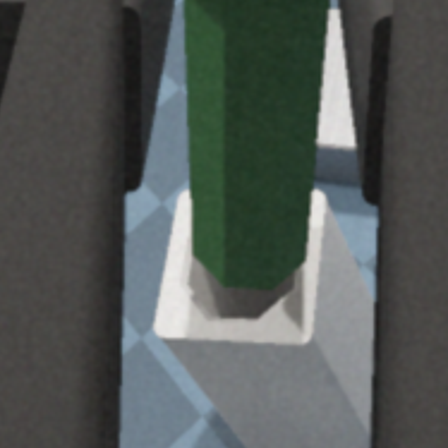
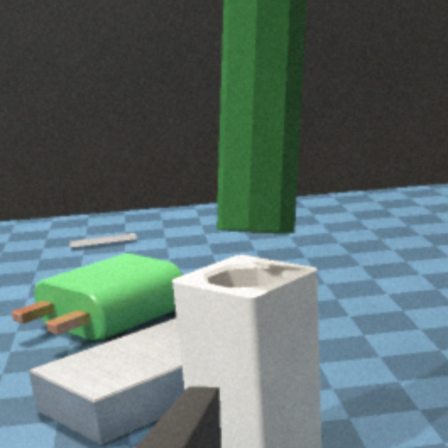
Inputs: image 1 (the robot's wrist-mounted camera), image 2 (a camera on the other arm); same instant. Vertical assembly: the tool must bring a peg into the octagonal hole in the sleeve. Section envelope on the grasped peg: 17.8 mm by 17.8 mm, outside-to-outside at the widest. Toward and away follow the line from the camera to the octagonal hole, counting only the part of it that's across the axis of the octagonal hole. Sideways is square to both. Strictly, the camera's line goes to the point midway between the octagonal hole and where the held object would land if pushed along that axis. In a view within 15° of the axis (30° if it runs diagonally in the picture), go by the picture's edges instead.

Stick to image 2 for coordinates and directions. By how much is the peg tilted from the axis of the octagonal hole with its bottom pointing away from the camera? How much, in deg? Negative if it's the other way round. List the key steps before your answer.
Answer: If it were straight, the peg would be seen about 76° from end-on
It's seen about 93° from end-on
Its rear end leans 93 - 76 = 17° farther from the camera, so its bottom points closer to the camera
Final answer: -17
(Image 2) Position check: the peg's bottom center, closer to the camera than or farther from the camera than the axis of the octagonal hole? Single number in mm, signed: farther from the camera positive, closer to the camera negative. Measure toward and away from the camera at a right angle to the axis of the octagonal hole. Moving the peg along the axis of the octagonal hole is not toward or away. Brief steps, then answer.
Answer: Image 2: bottom at x=255, y=231, octagonal hole at x=245, y=274
Image 1: bottom at x=249, y=236, octagonal hole at x=241, y=261
Let g be the gap along the axis, d the offset away from image 2's camera, and s the offset to the right in image 2
s ≈ 3.1 mm
In image 2 it looks 10.1 mm out along the axis: 0.96 g + 0.28 d = 10.1
In image 1 it looks 3.2 mm across the axis (right is positive): 1.0 d + 0.06 s = 3.2
Solving: g = 9.6 mm, d = 3.0 mm
Final answer: 3.0
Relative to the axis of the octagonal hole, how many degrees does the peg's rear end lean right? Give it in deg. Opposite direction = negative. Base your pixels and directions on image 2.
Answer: 6
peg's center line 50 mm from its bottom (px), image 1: x=255, y=25
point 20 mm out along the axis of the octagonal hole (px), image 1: x=204, y=201
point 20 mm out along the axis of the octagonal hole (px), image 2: x=239, y=190
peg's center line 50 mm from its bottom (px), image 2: x=264, y=6
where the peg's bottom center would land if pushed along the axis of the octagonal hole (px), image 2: x=257, y=270
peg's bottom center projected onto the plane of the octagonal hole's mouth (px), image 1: x=266, y=264
